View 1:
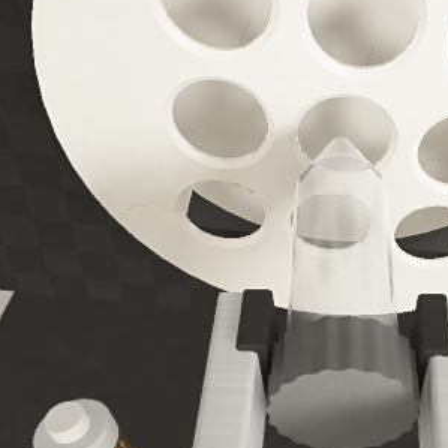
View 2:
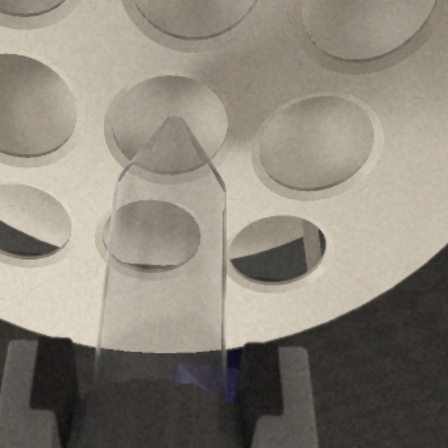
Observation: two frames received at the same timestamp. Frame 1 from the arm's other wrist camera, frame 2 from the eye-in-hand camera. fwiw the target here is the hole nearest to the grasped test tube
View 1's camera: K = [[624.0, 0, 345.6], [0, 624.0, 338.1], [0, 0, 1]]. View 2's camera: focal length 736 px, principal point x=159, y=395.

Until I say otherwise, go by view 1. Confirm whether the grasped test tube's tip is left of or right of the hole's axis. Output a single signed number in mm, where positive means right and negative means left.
-1.0

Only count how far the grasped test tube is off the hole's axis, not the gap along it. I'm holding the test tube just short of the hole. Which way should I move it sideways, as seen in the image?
Right.

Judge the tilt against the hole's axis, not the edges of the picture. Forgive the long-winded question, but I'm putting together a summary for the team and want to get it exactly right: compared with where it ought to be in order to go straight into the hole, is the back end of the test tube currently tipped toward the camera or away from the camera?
Toward

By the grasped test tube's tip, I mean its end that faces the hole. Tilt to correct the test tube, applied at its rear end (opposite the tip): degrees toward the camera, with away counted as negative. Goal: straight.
-4.4°

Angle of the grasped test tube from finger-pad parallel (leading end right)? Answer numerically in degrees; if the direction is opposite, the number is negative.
-1.8

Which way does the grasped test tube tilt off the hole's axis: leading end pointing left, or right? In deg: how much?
Left, 1.7°

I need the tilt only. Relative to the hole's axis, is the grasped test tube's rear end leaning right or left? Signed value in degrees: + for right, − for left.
1.7

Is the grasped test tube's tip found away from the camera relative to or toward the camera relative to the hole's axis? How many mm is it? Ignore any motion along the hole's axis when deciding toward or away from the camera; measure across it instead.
Away, 1.7 mm

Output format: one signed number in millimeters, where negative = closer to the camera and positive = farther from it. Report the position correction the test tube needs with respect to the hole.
-1.7
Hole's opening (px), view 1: x=344, y=141
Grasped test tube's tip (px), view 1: x=340, y=146
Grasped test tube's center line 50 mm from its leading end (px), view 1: x=341, y=266
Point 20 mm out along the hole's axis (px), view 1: x=342, y=187
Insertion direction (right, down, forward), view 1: [0.02, -0.83, 0.56]
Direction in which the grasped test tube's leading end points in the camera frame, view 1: [-0.01, -0.78, 0.62]
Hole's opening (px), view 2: x=169, y=131
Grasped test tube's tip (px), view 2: x=174, y=127
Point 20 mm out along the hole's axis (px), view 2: x=168, y=187
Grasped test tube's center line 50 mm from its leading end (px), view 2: x=164, y=295
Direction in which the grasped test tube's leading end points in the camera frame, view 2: [0.05, -0.87, 0.50]
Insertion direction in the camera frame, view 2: [0.02, -0.83, 0.56]
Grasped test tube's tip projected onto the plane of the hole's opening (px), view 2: x=174, y=126
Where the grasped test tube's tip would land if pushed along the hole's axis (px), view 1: x=340, y=145

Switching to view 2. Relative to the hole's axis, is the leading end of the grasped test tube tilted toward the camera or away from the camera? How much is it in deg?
Toward, 4.3°

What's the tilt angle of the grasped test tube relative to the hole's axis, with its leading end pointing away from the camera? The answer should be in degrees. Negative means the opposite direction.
-4.3

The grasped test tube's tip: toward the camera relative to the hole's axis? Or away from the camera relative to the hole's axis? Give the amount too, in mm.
Toward, 1.6 mm

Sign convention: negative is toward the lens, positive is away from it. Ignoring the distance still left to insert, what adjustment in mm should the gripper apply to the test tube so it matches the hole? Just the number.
1.6
